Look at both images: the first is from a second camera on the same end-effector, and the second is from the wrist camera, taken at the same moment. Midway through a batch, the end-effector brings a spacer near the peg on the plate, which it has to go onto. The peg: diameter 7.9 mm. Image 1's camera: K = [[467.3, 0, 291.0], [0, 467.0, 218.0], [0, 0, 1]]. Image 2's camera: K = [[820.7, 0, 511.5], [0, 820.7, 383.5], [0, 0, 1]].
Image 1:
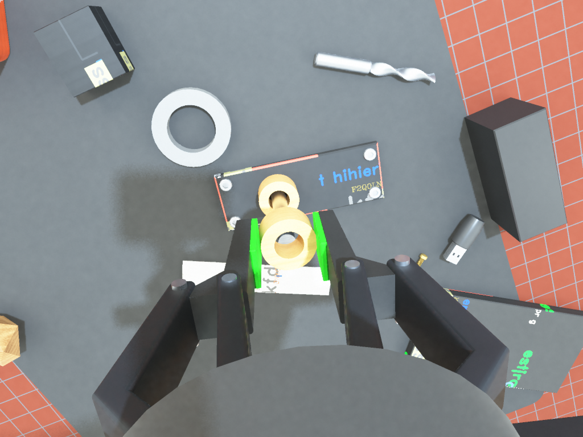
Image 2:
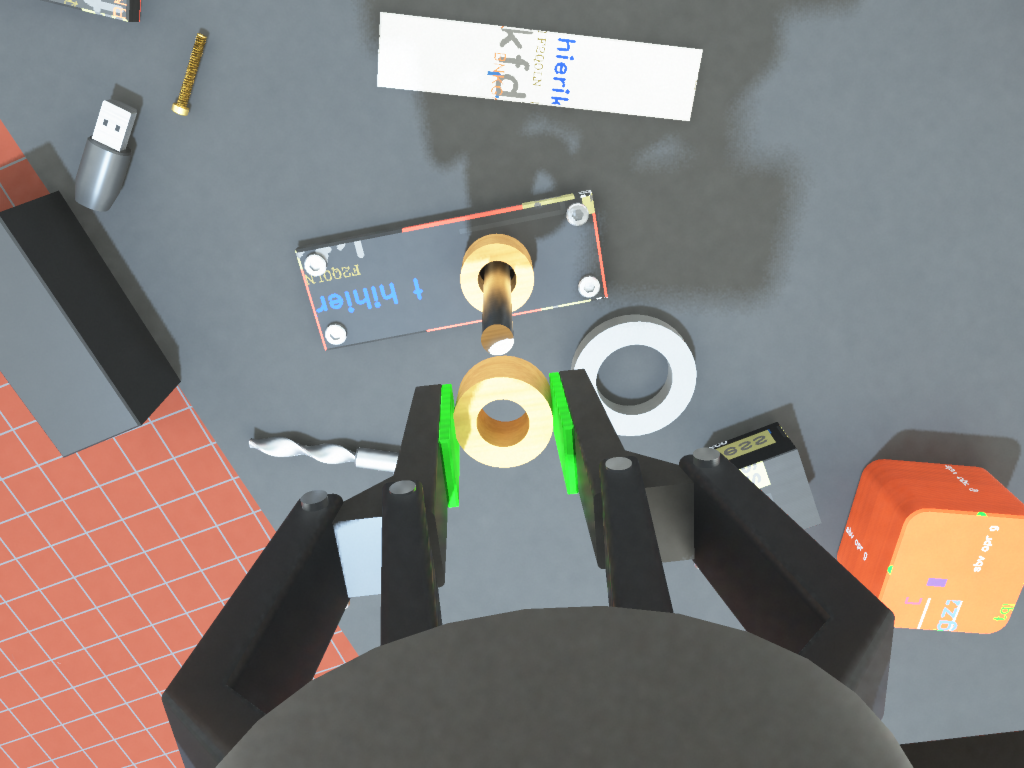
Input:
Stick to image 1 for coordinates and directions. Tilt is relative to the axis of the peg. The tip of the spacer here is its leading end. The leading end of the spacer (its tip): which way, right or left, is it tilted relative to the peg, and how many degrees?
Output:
Left, 2.5°

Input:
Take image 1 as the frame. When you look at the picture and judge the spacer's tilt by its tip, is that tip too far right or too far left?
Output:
The tip is too far left.

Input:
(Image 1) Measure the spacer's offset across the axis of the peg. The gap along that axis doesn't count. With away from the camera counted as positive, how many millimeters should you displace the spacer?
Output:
10.8 mm

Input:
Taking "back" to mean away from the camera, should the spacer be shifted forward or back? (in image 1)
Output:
back
